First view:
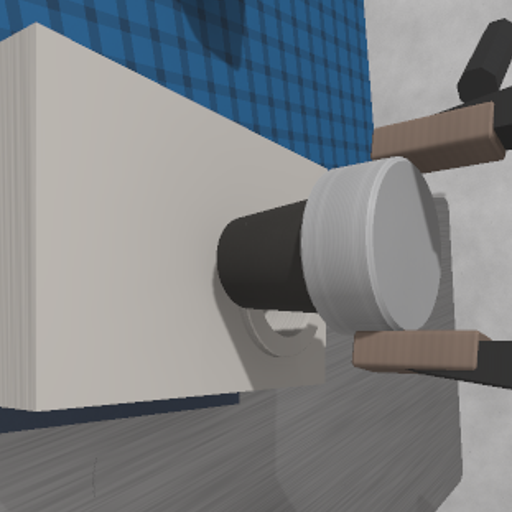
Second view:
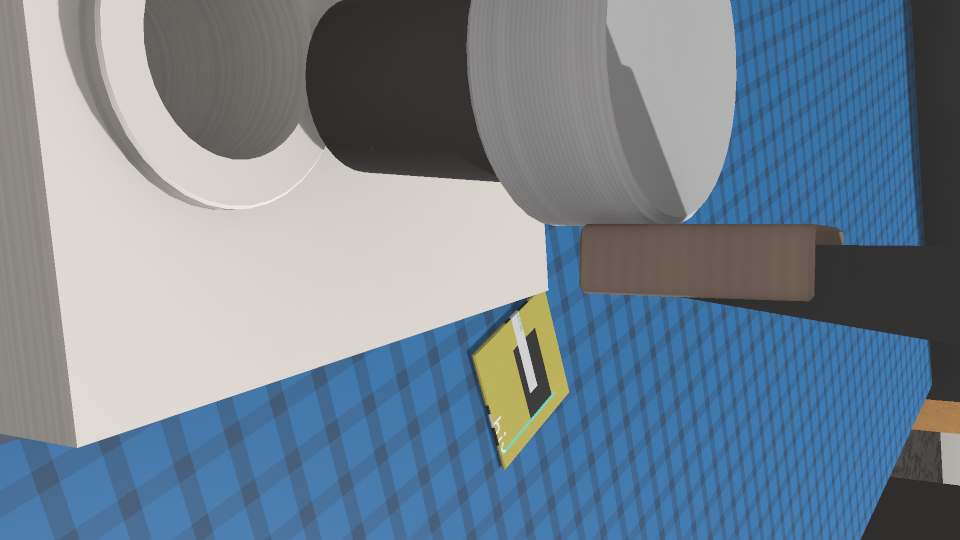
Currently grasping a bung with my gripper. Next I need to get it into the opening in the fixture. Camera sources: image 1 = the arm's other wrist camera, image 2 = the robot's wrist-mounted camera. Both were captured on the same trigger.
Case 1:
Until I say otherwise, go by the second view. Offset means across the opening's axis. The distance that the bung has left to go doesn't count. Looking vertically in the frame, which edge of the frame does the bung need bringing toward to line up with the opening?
The top edge

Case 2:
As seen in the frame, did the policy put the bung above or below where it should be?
Below

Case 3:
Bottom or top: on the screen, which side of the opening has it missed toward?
bottom

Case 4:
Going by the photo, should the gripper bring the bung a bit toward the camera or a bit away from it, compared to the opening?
A bit toward the camera, 20.3 mm.

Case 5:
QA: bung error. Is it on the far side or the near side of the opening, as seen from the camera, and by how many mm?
Far side, 20.3 mm

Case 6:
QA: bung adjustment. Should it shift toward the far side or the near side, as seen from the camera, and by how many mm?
Near side, 20.3 mm
